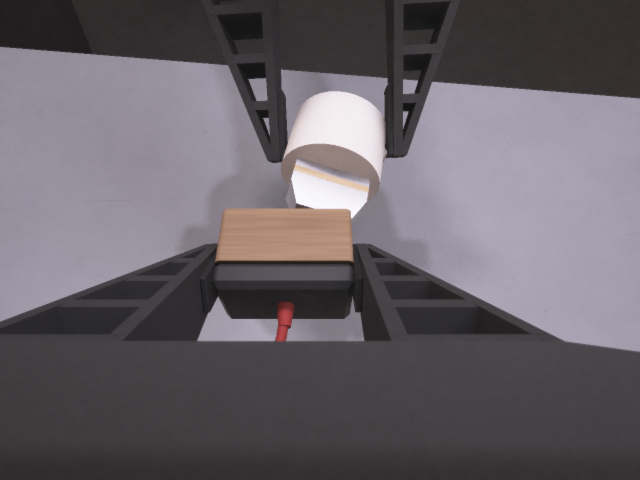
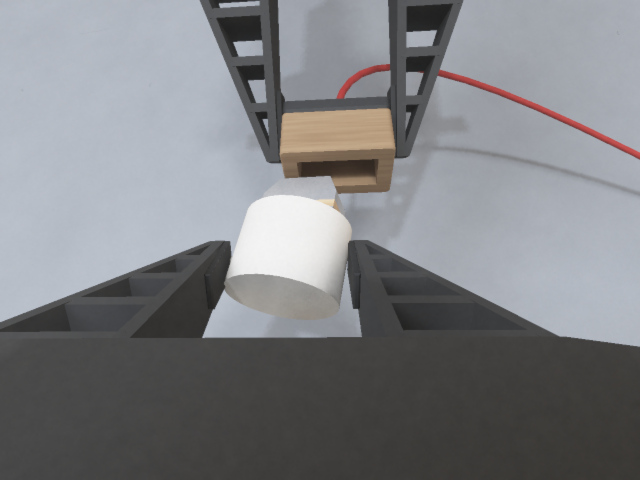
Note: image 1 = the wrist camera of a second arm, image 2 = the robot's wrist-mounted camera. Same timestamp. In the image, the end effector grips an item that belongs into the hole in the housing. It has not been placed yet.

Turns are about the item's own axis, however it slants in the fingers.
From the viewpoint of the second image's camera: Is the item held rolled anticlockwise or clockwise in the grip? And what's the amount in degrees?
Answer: anticlockwise, 17 deg
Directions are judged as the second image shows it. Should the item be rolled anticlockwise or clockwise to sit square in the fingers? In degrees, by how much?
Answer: clockwise, 17 deg
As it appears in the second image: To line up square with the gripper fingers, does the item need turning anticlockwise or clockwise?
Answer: clockwise
